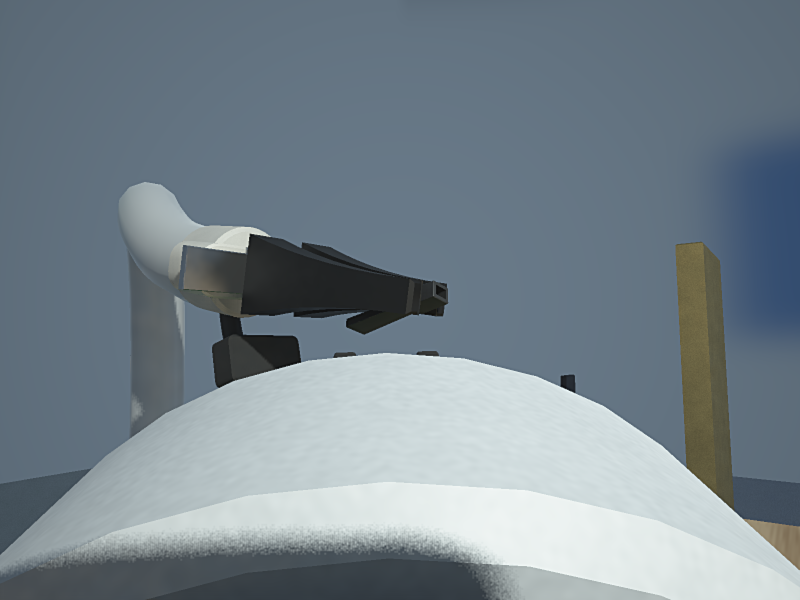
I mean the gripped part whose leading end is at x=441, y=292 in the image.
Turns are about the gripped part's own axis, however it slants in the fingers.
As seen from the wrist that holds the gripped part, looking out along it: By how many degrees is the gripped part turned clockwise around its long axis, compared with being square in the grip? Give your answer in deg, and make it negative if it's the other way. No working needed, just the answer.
-18
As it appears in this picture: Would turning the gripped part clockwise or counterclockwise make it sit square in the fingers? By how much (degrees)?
counterclockwise, 18 deg
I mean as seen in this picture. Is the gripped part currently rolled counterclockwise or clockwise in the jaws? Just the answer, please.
clockwise
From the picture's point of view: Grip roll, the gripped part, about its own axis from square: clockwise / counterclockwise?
clockwise
